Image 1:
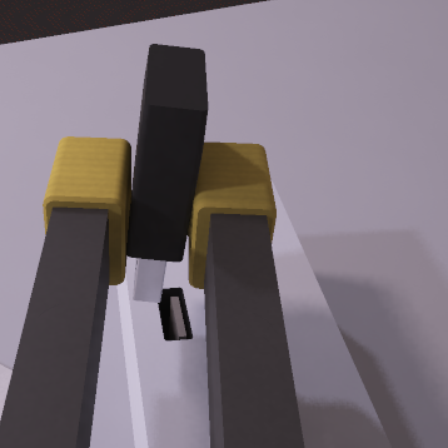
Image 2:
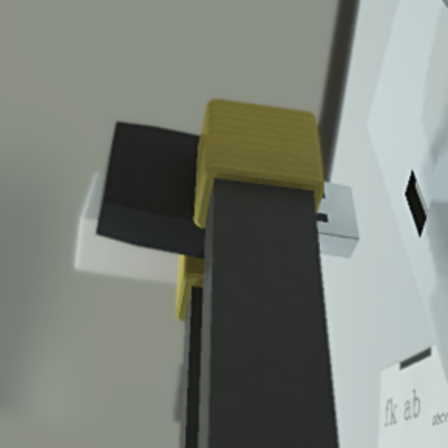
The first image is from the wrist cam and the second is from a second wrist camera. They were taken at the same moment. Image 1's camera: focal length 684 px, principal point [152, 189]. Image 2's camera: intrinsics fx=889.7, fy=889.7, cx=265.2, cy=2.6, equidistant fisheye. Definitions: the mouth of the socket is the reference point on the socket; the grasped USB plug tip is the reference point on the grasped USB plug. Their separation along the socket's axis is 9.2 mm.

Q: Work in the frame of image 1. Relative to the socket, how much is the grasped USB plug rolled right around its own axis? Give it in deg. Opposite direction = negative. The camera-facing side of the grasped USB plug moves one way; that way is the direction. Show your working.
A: Across its tip, its midline runs from [134, 275] to [161, 278]
Matched to the socket, that would run from [134, 276] to [160, 276]
So it's rolled about 9° left
Answer: -9
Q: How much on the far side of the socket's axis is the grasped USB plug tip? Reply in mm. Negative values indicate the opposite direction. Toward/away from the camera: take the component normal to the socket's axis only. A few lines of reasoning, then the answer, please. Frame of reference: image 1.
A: Image 1: tip at [147, 276], socket at [173, 313]
Image 2: tip at [351, 221], socket at [416, 202]
Let g be the gap along the axis, d the offset away from image 1's camera, and s the offset to the right in image 1
s ≈ -4.8 mm
In image 1 it looks 5.7 mm out along the axis: 0.69 g + 0.72 d + 0.02 s = 5.7
In image 2 it looks 9.5 mm out along the axis: 0.95 g + 0.23 d - 0.2 s = 9.5
Solving: g = 9.2 mm, d = -0.7 mm
Answer: -0.7
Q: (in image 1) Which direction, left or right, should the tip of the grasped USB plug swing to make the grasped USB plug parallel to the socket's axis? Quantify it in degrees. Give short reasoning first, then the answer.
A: Tip at [147, 276]
30 mm back along its center line: [169, 125]
If it were straight, that would be at [152, 122]
The difference has a component of 17.6 px right
At about 7.03 px/mm, that's 17.6 / 7.03 = 2.5 mm
Its tail end leans asin(2.5 / 30) = 5° that way, so its tip points left
Answer: right, 5°
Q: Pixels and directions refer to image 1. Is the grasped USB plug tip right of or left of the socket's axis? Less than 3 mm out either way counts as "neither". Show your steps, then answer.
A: Tip at [147, 276], socket at [173, 313]
Gap along the axis ≈ 9.2 mm
Pushed straight in, it lands at [146, 314]
Its miss has a component of 26.9 px left
Scale that way ≈ 5.66 px/mm
Offset = 26.9 / 5.66 = 4.8 mm
Answer: left
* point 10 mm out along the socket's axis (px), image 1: [176, 271]
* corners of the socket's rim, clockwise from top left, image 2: [412, 167], [428, 212], [419, 239], [404, 193]
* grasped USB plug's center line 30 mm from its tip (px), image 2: [158, 186]
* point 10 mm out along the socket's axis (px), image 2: [353, 195]
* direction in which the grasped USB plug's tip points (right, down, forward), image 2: [0.96, 0.22, 0.16]
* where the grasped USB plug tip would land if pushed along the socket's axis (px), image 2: [407, 227]
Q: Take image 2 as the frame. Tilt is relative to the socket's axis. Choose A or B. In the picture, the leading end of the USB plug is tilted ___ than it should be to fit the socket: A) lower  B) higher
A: A
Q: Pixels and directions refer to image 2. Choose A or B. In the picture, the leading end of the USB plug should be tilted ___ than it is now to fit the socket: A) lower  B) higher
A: B
